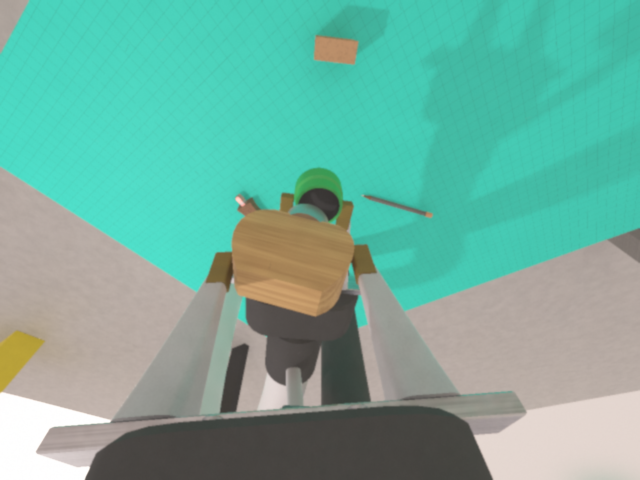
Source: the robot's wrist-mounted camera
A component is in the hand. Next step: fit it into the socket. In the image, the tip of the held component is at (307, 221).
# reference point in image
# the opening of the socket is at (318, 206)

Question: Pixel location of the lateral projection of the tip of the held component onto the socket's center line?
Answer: (319, 216)

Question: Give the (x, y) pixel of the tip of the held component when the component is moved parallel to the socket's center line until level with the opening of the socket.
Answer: (307, 211)

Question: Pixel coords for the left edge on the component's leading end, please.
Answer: (287, 219)

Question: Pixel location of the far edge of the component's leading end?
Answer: (307, 238)

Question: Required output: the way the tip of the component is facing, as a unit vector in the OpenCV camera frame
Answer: [0.21, -0.59, 0.78]

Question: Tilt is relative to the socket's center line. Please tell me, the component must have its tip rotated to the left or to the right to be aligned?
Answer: To the left.

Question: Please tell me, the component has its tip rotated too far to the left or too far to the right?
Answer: Too far to the right.

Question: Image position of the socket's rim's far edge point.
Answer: (318, 223)

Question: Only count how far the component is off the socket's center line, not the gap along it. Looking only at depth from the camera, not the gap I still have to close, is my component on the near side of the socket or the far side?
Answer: It's on the far side.

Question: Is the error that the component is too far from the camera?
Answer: Yes

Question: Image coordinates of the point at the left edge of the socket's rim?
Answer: (298, 206)

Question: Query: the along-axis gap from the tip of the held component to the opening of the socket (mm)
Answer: 11.8 mm

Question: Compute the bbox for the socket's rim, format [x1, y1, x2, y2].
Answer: [298, 187, 339, 223]

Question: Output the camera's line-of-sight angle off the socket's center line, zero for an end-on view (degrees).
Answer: 32°
